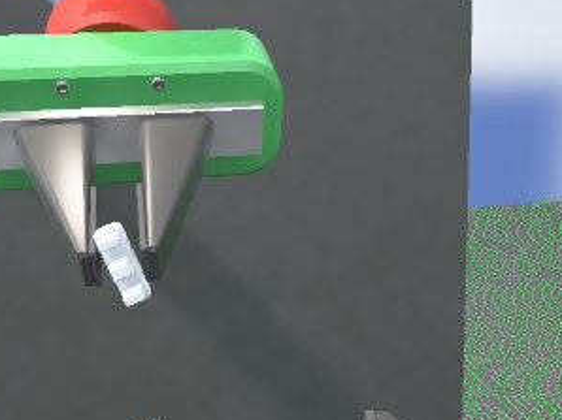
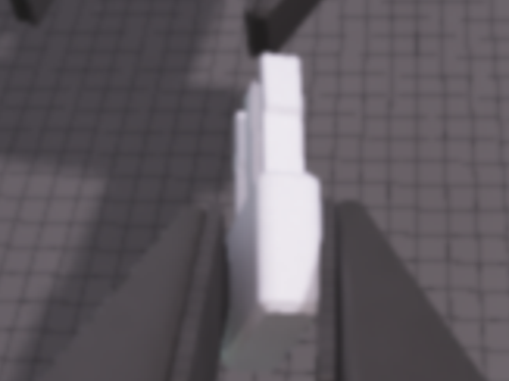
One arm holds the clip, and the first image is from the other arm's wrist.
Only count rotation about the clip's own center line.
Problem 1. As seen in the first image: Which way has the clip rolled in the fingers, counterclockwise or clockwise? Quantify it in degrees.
19.5 degrees counterclockwise
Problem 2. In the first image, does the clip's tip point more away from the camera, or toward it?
Toward
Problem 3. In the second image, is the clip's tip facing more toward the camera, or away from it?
Away
